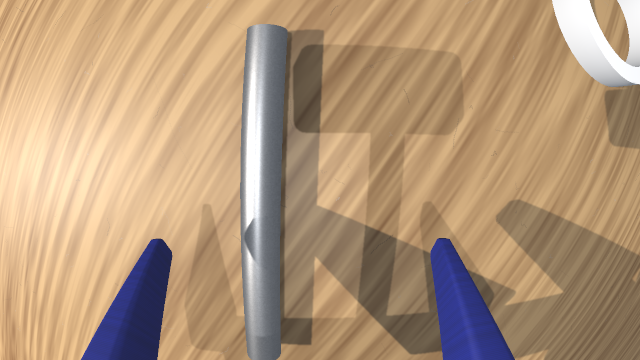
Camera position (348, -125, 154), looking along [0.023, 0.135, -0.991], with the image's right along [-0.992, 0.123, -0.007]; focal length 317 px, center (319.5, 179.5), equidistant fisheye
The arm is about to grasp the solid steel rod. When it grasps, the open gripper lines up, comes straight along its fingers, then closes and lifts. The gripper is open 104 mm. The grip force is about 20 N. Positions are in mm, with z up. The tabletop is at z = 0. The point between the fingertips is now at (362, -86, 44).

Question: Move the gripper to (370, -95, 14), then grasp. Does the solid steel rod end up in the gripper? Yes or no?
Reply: Yes

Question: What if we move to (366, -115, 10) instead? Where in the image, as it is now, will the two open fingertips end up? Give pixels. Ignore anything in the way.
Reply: (180, 166) and (398, 163)

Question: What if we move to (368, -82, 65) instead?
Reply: (132, 274) and (438, 279)

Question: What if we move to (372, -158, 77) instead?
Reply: (67, 55) and (415, 20)
